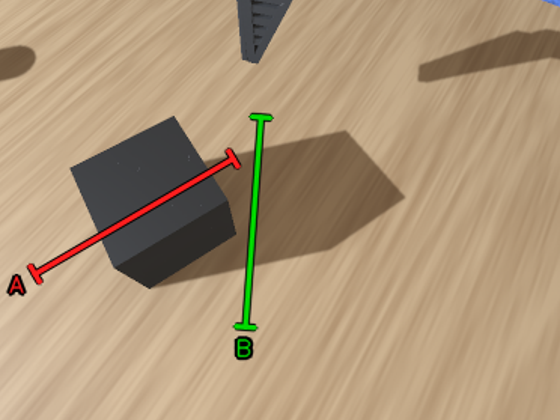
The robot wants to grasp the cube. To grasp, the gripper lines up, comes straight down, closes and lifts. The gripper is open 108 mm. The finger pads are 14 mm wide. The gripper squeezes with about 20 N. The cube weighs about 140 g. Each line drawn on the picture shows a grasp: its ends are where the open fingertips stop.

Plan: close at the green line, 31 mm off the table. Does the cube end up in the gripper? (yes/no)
no
